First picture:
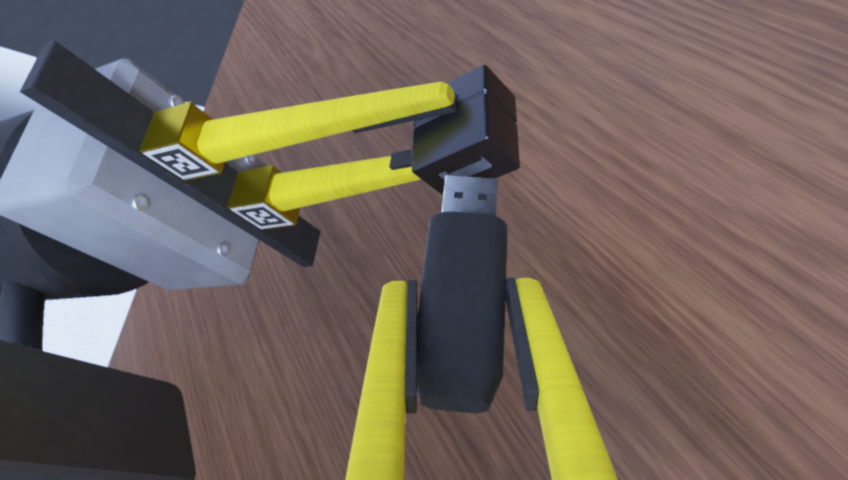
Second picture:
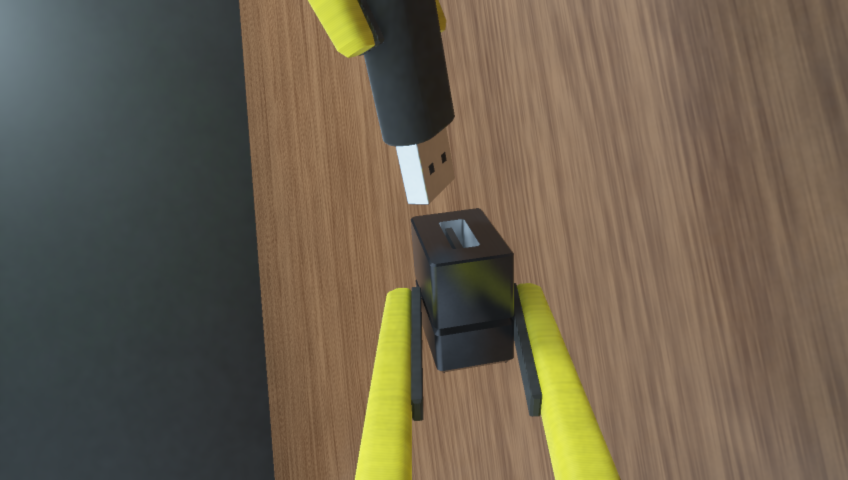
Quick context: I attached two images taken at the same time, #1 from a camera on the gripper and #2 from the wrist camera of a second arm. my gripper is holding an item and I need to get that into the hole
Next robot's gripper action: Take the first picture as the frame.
Swing the item's tail end 4° to the right and 6° away from the viewer, pivoting on its tip. Roll it 37° anticlockwise, as seen from its tail end. Move the item 1.4 mm to the left and 5.4 mm away from the viewer. Then slide it straight in.

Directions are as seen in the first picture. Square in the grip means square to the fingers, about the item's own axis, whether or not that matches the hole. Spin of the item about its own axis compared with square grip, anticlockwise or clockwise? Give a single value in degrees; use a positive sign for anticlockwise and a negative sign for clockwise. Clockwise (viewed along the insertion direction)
0
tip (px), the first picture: (471, 182)
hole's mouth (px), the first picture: (465, 170)
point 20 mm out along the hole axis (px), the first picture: (466, 242)
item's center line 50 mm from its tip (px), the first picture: (455, 393)
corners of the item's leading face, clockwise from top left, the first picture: (445, 174), (498, 178), (496, 191), (445, 187)
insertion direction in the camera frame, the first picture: [0.02, -0.87, 0.49]
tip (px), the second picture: (432, 191)
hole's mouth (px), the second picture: (458, 233)
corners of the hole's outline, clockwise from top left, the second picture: (438, 222), (463, 219), (480, 245), (452, 249)
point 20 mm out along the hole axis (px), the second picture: (453, 129)
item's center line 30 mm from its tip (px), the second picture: (400, 27)
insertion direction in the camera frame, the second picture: [0.06, 0.90, 0.43]
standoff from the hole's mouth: 7.5 mm
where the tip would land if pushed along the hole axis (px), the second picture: (434, 227)
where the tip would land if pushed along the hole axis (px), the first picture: (471, 156)

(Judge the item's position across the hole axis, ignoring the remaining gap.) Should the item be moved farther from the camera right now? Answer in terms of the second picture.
No

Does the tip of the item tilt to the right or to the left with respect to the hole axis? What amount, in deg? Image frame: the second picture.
right, 7°

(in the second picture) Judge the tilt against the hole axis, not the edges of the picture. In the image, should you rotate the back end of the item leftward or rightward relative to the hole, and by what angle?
Rightward, 7°
